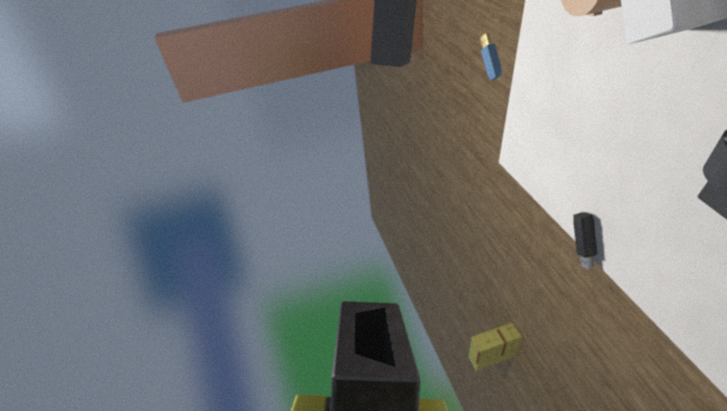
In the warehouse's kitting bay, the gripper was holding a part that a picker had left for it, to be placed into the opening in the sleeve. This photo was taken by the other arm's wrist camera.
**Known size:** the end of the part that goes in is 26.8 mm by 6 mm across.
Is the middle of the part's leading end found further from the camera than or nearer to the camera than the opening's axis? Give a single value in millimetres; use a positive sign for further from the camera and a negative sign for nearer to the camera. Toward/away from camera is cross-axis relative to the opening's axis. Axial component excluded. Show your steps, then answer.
Tip at (391, 63), opening at (372, 331)
Gap along the axis ≈ 54.8 mm
Pushed straight in, it lands at (378, 323)
Its miss has a component of 8.6 px further from the camera
Scale that way ≈ 1.89 px/mm
Offset = 8.6 / 1.89 = 4.6 mm
Final answer: +4.6
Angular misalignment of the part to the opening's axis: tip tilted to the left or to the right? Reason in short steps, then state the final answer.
Tip at (391, 63)
10 mm back along its center line: (396, 9)
If it were straight, that would be at (394, 12)
The difference has a component of 1.9 px to the right
At about 5.08 px/mm, that's 1.9 / 5.08 = 0.4 mm
Its tail end leans asin(0.4 / 10) = 2° that way, so its tip points to the left
Final answer: Left
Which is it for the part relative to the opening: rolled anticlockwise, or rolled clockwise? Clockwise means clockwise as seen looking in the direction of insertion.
Clockwise
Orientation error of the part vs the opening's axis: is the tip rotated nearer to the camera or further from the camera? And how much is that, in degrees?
Further, 16°
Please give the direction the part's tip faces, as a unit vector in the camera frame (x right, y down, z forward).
[-0.07, 0.93, 0.37]
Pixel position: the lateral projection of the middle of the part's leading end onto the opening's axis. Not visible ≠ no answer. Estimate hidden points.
(385, 57)
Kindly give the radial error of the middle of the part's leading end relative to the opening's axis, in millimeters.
4.7 mm
